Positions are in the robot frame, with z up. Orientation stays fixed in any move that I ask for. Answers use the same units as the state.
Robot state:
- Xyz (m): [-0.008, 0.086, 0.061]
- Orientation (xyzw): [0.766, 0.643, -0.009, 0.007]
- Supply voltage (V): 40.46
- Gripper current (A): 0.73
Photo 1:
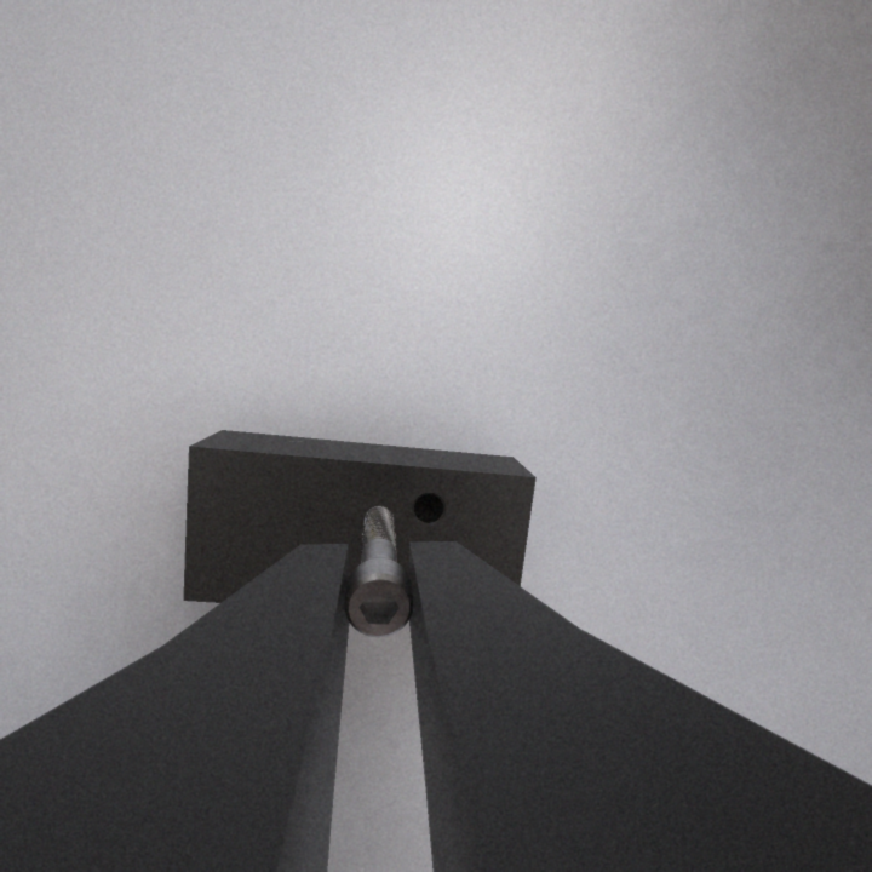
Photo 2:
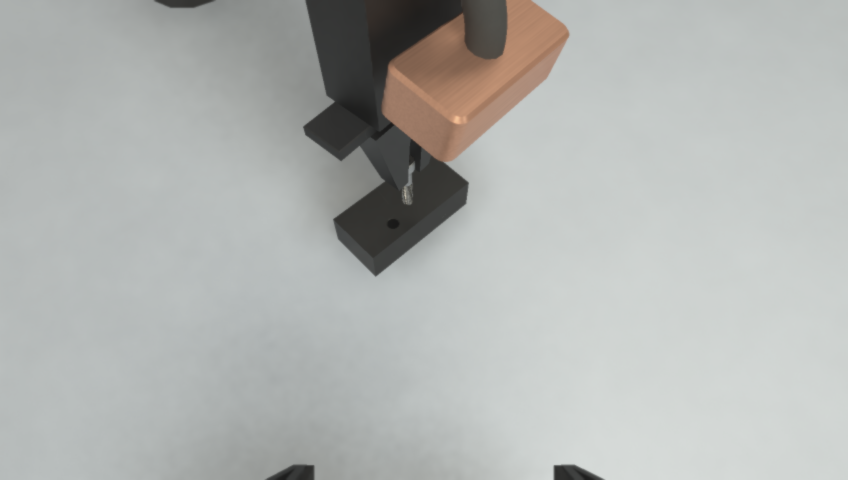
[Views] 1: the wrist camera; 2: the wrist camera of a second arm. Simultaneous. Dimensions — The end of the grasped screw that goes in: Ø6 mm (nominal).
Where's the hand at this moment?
[-0.008, 0.086, 0.061]
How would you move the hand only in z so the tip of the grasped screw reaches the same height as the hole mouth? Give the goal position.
[-0.008, 0.086, 0.049]
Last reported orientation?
[0.766, 0.643, -0.009, 0.007]
